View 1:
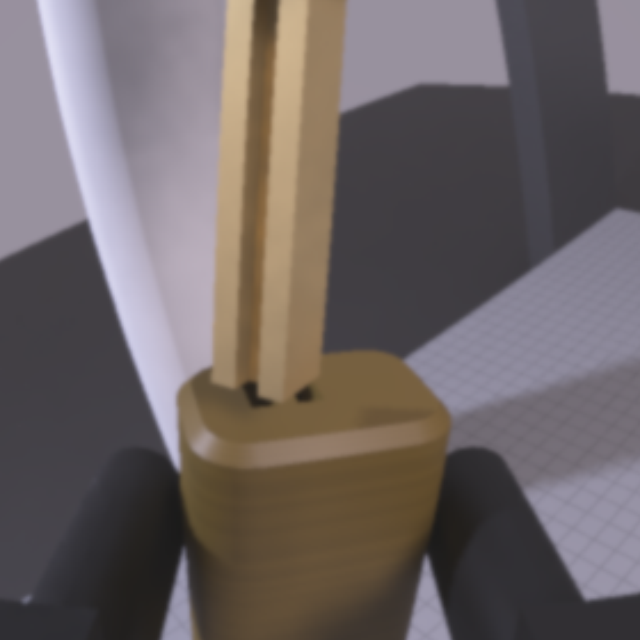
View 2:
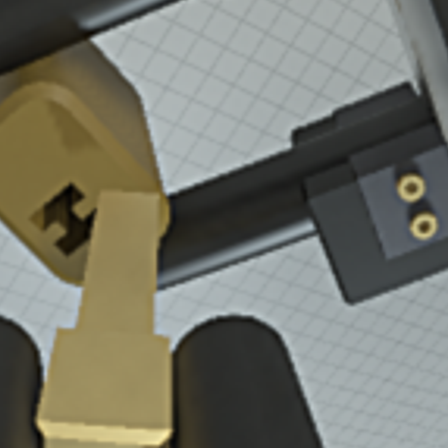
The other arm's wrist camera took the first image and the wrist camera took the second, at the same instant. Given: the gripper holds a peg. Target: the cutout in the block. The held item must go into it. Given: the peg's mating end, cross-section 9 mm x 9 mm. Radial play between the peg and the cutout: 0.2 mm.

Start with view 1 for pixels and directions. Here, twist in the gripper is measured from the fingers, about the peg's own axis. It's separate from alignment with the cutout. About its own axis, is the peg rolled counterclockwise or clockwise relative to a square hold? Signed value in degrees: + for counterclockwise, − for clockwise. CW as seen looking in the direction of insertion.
-2
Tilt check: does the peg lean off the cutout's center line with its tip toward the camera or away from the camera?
Toward
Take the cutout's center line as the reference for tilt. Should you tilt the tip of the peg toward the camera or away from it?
away
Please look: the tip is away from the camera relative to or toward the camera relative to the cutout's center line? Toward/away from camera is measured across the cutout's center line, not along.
Toward
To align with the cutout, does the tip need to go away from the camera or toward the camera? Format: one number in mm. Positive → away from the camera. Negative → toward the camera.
+9.4
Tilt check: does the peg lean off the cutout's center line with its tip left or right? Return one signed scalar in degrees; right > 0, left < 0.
-1
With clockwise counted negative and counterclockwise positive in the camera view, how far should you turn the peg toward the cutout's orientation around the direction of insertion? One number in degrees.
+44°
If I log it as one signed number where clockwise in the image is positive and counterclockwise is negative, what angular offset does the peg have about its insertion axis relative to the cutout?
44°
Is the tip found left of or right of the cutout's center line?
Left
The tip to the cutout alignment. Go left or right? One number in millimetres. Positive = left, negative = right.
-1.5
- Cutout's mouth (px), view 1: [278, 385]
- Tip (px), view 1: [266, 378]
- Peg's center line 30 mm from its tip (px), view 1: [281, 110]
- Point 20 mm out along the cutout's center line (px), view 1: [284, 238]
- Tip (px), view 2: [127, 219]
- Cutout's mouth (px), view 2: [69, 220]
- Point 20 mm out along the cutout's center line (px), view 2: [68, 274]
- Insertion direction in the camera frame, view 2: [-0.04, -0.25, 0.97]
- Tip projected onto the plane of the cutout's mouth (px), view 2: [125, 204]
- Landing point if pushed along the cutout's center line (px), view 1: [265, 424]
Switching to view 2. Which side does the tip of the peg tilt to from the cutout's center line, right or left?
Right
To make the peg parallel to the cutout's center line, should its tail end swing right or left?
Right
